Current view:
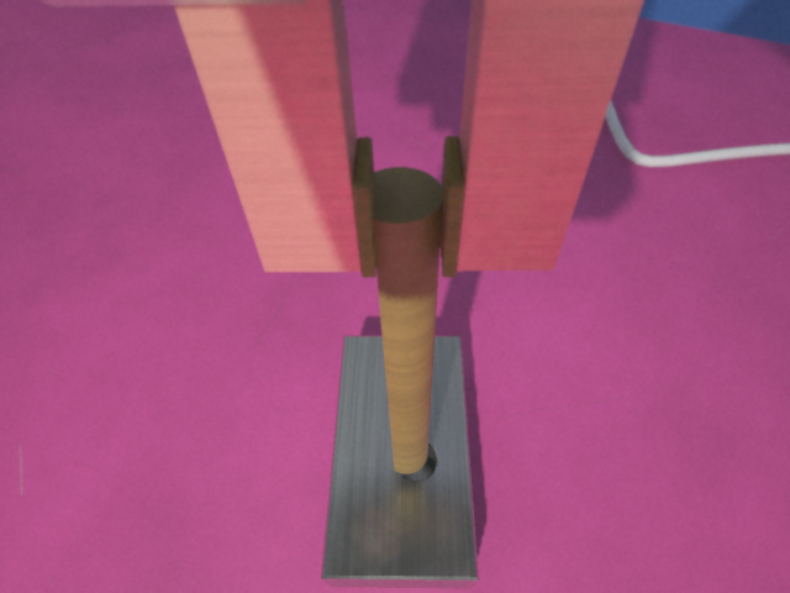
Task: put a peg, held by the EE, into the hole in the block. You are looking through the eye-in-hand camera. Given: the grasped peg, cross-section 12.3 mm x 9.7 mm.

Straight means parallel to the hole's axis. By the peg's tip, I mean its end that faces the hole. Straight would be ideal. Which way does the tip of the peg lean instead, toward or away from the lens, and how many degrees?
Toward the lens, 3°
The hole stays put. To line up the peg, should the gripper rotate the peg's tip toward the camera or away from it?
Rotate the tip 3° away from the camera.
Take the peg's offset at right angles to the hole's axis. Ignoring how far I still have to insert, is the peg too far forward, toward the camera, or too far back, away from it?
It's too far forward.
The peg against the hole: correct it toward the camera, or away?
away
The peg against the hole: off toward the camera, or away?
toward the camera
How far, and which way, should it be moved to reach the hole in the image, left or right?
3 mm right
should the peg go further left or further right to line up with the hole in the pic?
further right
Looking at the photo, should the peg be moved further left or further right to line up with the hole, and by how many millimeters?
Further right, 3 mm
